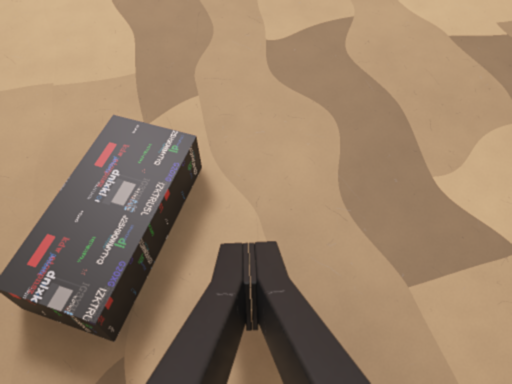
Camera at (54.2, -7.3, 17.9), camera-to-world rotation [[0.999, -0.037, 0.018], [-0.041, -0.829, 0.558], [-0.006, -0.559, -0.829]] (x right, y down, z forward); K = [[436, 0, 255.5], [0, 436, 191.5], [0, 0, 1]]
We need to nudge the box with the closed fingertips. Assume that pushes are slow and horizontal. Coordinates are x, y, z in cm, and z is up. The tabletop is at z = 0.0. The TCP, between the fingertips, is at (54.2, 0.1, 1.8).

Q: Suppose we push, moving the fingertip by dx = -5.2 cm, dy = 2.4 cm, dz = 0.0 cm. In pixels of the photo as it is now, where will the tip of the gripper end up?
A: (127, 216)

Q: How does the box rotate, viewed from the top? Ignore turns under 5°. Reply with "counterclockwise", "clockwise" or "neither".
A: neither
